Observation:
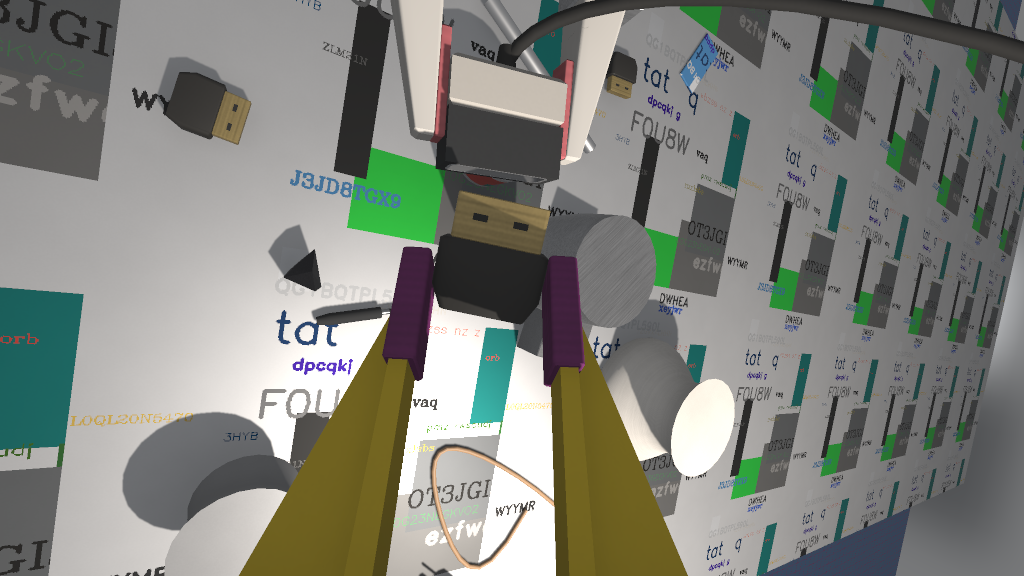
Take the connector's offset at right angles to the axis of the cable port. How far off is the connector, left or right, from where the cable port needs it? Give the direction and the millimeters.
2.5 mm right
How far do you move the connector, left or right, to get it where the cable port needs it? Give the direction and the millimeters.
2.5 mm left
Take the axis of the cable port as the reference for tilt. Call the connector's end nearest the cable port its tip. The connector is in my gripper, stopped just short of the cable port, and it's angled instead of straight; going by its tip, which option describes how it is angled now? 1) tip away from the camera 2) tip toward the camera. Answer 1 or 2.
2
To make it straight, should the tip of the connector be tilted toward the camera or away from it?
The tip should be tilted 6° away from the camera.
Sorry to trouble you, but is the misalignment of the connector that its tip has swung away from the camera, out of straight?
No
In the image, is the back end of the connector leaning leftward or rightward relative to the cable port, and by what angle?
Leftward, 7°
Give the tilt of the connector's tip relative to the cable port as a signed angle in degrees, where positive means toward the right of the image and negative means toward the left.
+7°
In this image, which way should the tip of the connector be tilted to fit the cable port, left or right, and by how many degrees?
Left, 7 degrees
